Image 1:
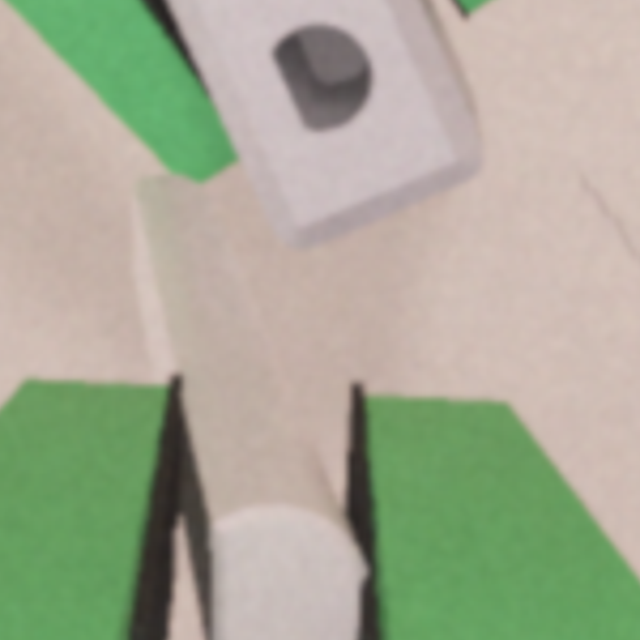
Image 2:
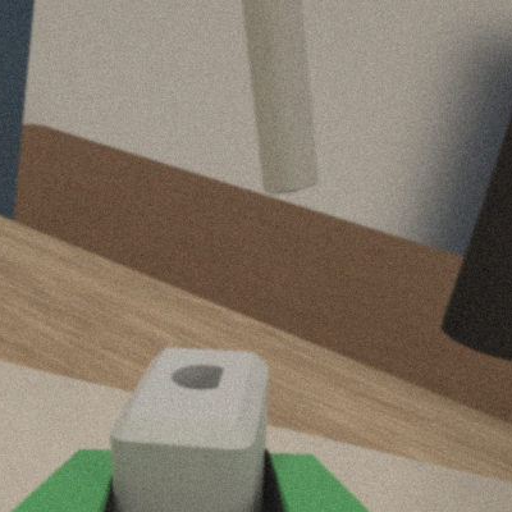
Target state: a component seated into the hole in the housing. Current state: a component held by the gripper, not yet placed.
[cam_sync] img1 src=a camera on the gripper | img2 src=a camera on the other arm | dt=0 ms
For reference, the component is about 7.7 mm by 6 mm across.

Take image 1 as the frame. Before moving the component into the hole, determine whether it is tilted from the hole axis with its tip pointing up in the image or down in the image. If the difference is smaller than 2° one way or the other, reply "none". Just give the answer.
none
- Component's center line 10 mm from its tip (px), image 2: (285, 108)
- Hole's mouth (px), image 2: (202, 376)
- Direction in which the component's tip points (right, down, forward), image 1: [-0.11, -0.09, 0.99]
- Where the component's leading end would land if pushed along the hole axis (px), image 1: (197, 162)
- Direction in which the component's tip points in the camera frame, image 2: [0.14, 0.94, 0.29]
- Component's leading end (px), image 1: (164, 227)
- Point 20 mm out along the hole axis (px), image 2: (201, 238)
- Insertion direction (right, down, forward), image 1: [0.04, -0.11, 0.99]
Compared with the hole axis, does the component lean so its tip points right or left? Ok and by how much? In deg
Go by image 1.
Left, 8.8°
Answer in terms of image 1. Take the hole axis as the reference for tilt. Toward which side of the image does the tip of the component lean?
Left
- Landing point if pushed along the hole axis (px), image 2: (285, 375)
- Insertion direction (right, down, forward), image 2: [0.01, 0.93, 0.36]
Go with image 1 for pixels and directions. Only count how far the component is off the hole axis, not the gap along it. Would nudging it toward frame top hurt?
No
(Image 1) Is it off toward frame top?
No
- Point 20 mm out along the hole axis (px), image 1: (307, 116)
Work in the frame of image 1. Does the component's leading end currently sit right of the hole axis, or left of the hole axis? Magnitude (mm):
Left, 9.7 mm
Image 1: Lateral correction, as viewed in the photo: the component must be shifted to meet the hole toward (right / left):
Right
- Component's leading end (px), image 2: (293, 189)
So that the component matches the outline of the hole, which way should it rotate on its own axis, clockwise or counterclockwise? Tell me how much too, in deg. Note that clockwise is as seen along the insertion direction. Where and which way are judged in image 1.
Counterclockwise, 23.9°
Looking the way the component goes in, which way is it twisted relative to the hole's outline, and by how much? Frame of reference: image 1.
Clockwise, 23.9°
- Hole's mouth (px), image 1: (318, 77)
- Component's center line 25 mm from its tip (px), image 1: (186, 303)
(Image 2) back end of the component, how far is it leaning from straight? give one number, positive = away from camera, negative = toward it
+3.5°
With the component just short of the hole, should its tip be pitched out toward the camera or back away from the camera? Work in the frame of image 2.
Back away from the camera
